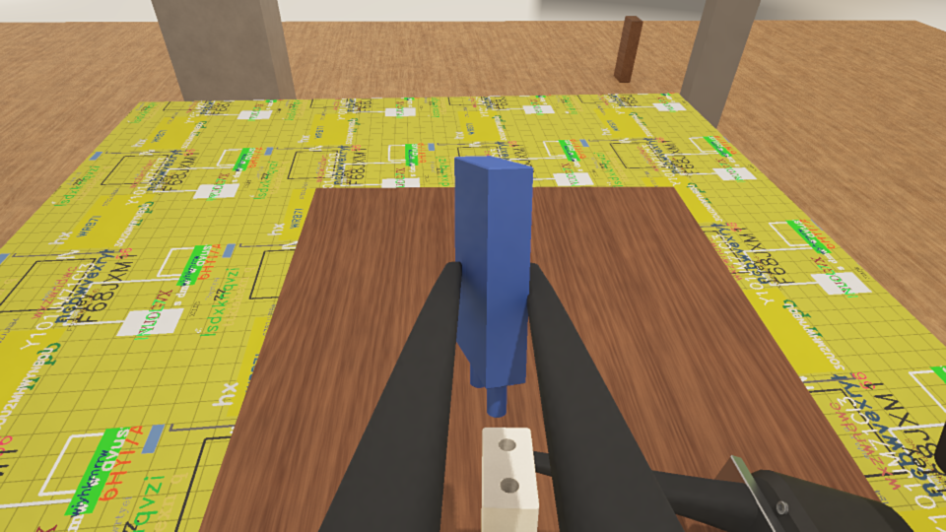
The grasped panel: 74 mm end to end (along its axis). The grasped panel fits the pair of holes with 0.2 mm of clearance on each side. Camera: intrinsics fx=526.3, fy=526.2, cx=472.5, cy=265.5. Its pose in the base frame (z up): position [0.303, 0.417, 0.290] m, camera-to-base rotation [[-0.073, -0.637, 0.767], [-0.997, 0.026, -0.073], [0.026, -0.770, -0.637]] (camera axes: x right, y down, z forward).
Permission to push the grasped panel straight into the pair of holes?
No. Tilt the grasped panel's back end 8 deg towards the camera, pivoting on its tip. Roll it 18 deg clockwise, as seen from its back end. Move the grasped panel 7.7 mm right and 0.7 mm away from the camera. Then guide it straight in.
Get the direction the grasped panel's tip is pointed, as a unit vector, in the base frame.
[-0.39, 0.01, -0.92]
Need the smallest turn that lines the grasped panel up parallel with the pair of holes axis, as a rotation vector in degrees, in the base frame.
[0, -8, 0]
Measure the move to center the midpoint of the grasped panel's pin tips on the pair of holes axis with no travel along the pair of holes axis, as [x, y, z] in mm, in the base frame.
[-0.4, -7.7, 0.1]
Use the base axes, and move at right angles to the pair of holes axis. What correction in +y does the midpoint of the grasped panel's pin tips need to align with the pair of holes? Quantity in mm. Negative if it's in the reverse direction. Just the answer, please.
-7.7
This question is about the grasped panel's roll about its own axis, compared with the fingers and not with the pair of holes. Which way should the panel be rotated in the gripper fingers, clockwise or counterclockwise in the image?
Clockwise
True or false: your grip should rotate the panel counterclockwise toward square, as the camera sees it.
False
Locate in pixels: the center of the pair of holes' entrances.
(508,463)
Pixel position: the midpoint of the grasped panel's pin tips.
(487,398)
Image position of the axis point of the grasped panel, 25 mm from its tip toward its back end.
(488,325)
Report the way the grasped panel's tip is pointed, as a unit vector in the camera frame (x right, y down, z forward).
[0.00, 0.96, 0.29]
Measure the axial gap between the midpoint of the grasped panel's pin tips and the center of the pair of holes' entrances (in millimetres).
27.8
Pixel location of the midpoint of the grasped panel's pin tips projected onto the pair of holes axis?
(511,397)
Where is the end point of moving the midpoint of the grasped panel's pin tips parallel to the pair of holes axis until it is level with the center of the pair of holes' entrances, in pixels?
(485,464)
